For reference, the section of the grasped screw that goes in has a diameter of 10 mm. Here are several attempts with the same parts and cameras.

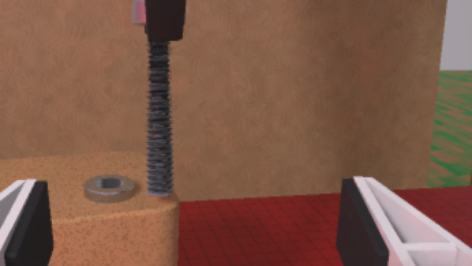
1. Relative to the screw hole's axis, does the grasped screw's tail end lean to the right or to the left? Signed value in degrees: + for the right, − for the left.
-1
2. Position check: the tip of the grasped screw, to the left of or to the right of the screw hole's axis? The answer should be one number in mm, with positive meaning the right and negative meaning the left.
18.3

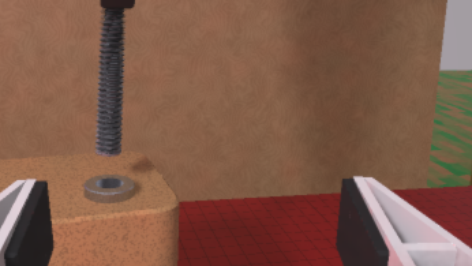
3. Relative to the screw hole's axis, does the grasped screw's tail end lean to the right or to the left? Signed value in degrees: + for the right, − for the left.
2
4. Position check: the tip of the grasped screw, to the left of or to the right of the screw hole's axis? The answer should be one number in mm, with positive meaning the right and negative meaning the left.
-0.5

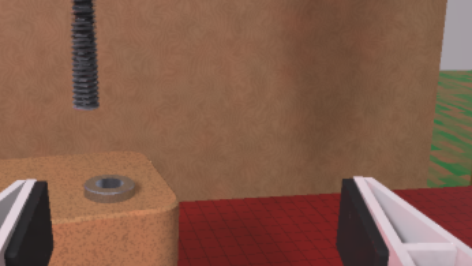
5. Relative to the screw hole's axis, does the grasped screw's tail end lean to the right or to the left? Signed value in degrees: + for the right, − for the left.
-2
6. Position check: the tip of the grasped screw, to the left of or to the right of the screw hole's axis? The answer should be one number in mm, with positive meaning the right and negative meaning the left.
-8.6

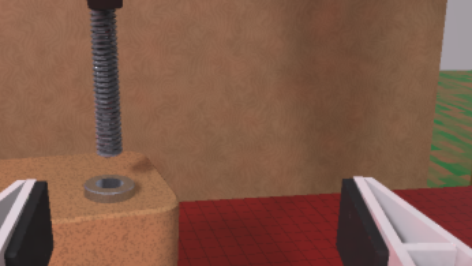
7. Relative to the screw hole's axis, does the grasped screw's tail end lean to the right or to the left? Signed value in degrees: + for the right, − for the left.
-3
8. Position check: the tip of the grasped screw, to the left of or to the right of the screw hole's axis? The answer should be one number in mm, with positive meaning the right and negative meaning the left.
-0.1

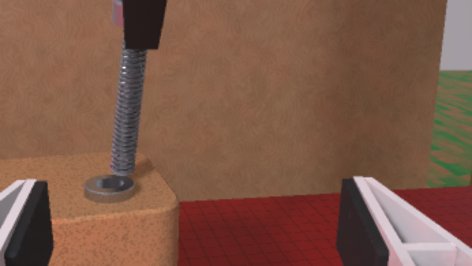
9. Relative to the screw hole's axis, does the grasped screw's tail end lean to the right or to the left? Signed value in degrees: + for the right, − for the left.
5
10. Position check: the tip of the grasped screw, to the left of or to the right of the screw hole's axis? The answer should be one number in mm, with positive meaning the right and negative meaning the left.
4.6

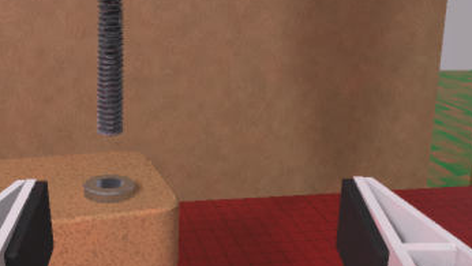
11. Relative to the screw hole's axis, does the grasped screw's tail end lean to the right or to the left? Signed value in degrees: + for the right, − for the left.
0
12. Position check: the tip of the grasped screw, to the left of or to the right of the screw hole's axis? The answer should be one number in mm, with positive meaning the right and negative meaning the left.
0.0

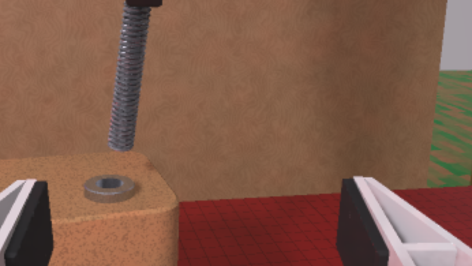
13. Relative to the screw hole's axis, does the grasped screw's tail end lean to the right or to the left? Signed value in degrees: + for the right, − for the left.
6
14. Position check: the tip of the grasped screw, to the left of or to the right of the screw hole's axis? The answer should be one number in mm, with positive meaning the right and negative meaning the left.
3.9

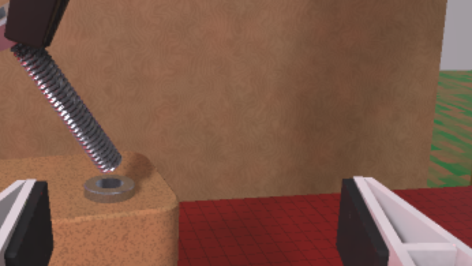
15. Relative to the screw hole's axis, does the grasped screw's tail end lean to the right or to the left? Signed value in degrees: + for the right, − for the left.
-31
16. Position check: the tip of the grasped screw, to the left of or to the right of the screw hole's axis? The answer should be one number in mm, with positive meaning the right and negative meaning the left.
0.6
